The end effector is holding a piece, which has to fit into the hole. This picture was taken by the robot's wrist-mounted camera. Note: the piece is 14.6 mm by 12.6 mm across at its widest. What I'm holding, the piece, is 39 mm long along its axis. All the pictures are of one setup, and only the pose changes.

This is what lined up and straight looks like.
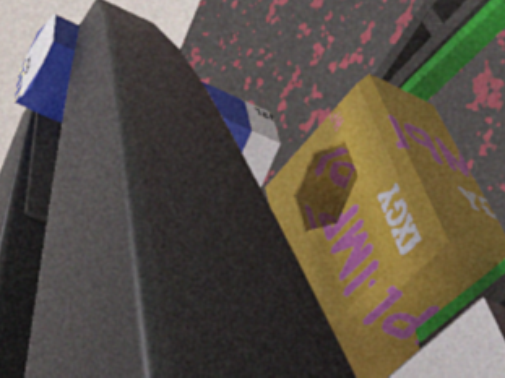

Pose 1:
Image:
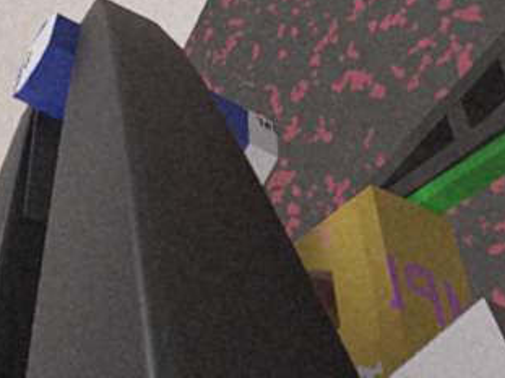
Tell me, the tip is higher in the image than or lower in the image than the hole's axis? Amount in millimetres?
18.1 mm higher

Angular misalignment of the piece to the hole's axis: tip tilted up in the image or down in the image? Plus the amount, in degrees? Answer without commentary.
3° down

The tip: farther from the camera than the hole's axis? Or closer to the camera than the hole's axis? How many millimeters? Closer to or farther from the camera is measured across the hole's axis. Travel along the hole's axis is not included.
15.6 mm farther

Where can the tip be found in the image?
[253, 163]

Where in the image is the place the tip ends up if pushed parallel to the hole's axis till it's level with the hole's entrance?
[287, 178]

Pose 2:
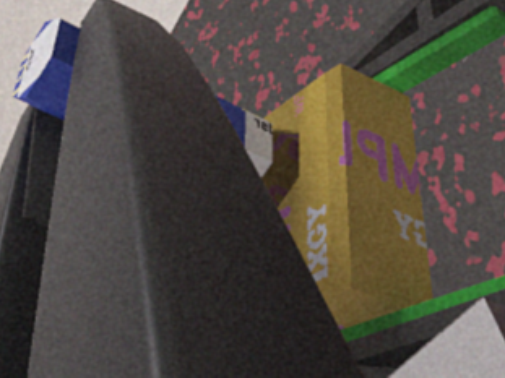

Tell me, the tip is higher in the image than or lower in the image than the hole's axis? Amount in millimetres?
0.3 mm higher

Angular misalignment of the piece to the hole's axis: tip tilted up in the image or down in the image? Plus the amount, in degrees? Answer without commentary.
2° down

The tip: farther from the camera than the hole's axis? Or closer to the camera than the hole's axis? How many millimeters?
0.3 mm farther

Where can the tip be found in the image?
[246, 158]

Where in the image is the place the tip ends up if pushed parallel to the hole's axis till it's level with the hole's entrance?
[271, 169]

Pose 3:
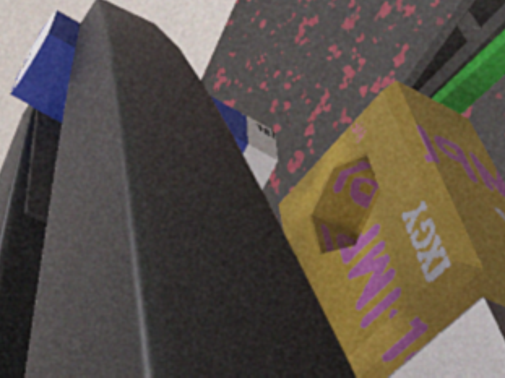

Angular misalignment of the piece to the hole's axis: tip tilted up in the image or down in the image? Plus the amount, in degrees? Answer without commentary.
3° down

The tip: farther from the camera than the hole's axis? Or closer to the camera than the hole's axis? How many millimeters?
9.3 mm farther

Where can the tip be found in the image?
[252, 172]

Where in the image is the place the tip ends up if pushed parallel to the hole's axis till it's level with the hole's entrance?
[308, 199]

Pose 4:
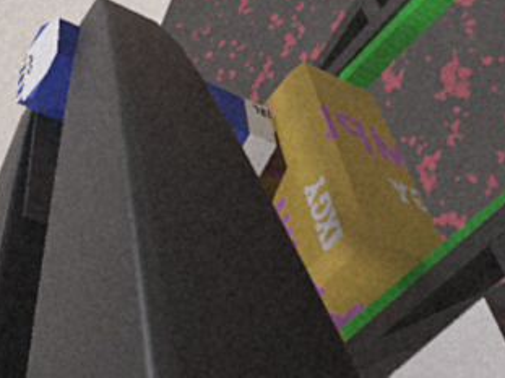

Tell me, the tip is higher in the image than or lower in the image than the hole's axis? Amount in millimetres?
4.2 mm higher

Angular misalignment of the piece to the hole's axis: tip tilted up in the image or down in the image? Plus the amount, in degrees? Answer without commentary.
1° up

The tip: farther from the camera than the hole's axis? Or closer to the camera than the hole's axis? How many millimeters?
4.5 mm farther

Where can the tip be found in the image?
[248, 147]

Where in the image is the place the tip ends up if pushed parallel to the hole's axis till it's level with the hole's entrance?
[251, 149]
